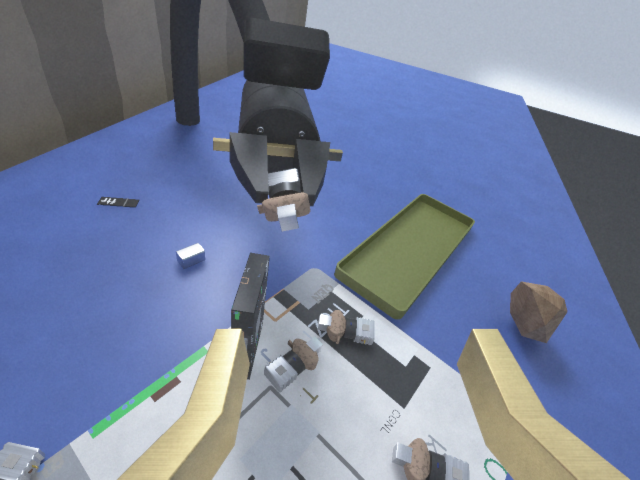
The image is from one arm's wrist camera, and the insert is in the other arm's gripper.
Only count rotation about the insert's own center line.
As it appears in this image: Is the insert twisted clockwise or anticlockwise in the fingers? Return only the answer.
Anticlockwise
